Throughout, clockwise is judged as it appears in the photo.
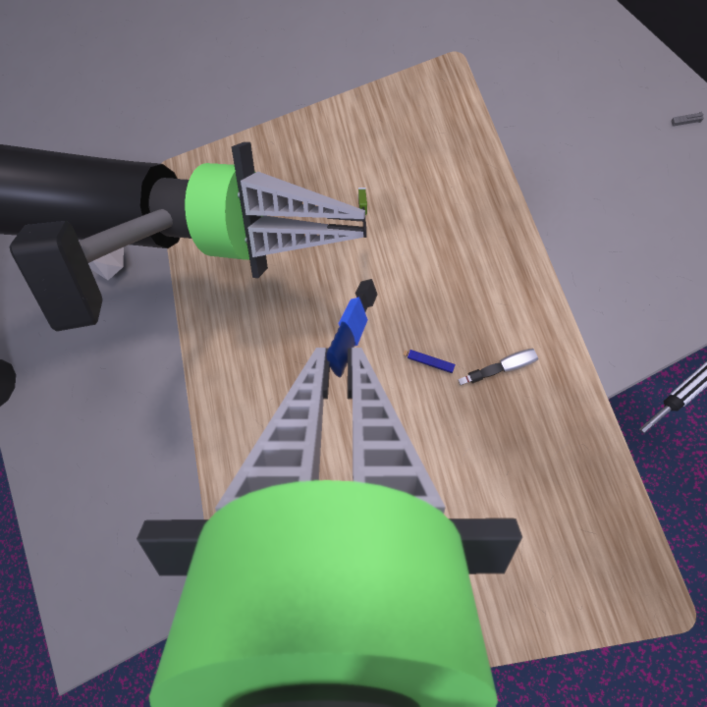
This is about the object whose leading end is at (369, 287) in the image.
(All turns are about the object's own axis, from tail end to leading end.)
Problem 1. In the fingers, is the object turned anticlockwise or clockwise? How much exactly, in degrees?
21° anticlockwise

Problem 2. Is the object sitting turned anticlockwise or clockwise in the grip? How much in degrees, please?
21° anticlockwise
